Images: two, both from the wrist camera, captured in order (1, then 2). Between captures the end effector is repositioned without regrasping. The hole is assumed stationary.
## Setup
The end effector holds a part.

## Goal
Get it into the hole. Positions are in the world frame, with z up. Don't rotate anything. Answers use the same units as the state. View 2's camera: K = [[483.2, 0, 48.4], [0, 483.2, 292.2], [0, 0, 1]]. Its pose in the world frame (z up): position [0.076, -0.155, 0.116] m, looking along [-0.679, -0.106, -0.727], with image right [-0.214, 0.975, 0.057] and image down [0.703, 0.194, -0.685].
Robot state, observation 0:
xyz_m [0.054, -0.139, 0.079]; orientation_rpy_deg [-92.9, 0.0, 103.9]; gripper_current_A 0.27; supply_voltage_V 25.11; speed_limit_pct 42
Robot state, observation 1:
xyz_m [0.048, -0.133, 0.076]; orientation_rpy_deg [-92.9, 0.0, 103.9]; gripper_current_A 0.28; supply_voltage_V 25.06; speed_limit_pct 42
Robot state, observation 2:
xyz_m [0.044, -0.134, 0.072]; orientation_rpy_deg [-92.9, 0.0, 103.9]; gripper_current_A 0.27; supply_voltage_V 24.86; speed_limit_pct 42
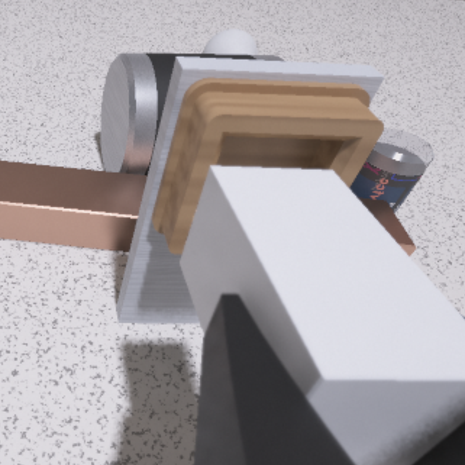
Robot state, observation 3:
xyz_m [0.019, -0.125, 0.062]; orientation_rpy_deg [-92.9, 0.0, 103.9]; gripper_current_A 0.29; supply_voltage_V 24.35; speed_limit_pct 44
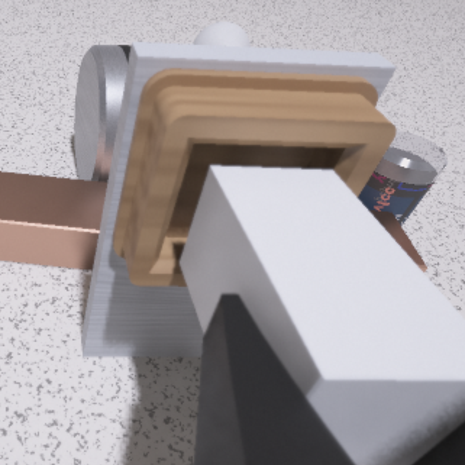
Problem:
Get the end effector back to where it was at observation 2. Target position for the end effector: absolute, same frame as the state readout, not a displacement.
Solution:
[0.044, -0.134, 0.072]
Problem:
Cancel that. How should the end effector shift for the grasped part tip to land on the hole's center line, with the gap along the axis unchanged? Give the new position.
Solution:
[0.019, -0.125, 0.062]
